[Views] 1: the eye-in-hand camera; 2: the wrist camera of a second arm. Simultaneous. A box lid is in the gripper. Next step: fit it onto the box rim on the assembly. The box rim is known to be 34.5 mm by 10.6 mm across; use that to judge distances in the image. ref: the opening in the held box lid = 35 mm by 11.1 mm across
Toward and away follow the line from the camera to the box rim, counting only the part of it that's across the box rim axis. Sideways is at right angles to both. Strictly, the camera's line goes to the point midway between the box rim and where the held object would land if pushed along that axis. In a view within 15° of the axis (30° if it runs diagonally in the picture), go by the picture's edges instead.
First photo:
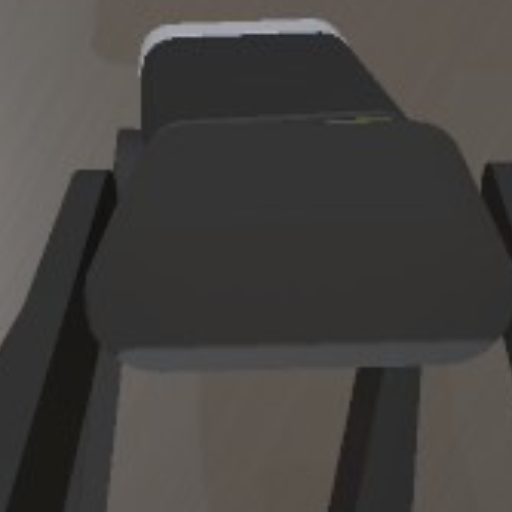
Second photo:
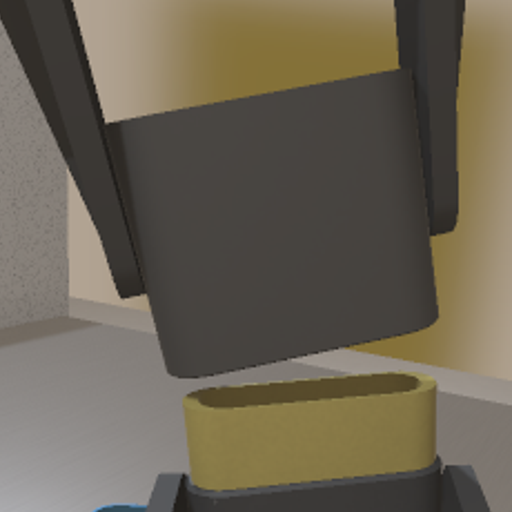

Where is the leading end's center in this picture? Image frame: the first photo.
[300, 179]
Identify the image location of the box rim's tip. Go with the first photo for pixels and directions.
[296, 192]
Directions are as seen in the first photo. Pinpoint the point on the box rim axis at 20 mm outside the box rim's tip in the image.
[322, 257]
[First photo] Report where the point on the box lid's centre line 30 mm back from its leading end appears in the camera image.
[302, 292]
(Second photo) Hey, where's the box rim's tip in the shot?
[311, 389]
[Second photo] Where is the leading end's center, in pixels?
[303, 342]
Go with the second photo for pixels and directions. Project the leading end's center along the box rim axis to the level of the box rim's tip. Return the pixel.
[305, 382]
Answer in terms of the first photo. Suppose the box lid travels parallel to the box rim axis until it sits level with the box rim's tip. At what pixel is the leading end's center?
[293, 164]
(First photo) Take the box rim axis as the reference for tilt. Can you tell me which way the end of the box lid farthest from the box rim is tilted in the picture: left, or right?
Left
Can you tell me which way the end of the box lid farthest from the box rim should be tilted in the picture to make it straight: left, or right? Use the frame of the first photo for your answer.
Right
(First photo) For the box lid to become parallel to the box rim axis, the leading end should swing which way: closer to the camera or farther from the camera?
closer
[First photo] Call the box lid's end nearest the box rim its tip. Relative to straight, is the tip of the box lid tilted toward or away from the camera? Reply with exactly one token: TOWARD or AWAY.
AWAY
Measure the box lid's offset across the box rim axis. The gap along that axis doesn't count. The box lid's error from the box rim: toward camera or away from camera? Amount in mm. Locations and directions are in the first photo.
Toward camera, 3 mm.
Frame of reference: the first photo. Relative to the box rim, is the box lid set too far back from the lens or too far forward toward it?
Too far forward toward the lens, 3 mm.
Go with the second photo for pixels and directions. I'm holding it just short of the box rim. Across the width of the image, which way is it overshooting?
To the left.
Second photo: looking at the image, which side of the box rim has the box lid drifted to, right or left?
left
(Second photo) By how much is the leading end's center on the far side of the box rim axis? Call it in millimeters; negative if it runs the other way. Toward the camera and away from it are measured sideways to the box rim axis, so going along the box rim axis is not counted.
+3
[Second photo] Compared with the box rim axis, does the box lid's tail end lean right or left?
left
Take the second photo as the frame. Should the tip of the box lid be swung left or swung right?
It should be swung left.
